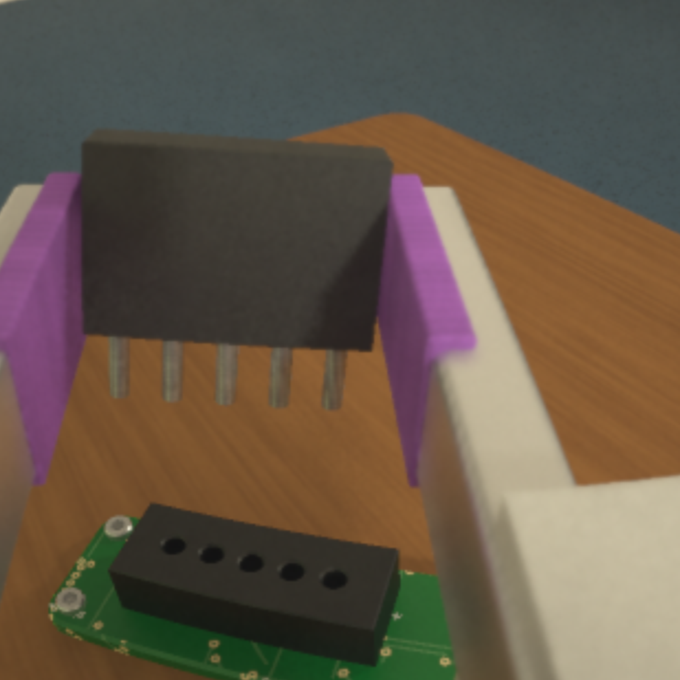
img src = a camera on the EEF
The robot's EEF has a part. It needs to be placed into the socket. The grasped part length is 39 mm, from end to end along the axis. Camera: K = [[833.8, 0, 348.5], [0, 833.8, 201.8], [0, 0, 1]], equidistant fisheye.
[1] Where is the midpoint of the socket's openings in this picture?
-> (251,561)

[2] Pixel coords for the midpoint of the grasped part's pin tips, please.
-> (225,400)

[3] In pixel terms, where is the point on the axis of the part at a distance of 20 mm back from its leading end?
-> (230,276)

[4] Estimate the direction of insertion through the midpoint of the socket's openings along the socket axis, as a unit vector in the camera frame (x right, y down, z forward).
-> [0.05, 0.90, 0.42]

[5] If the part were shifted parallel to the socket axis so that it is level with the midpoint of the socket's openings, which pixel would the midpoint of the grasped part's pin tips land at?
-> (259,579)

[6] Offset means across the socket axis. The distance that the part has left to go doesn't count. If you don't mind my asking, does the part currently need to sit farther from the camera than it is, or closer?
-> farther

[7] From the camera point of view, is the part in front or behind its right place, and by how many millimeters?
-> In front, 5 mm

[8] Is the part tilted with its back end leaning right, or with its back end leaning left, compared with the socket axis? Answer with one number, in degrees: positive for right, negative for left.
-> 10

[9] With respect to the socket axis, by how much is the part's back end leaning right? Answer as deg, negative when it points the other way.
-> 10

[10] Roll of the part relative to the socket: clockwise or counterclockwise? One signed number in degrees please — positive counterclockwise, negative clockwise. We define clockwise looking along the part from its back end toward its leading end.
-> 21

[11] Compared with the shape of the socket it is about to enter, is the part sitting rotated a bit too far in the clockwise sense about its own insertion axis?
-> No

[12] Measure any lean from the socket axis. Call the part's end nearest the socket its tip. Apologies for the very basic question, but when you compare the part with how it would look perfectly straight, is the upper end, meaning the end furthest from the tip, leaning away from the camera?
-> Yes

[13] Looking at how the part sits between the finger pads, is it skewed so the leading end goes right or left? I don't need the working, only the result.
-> left
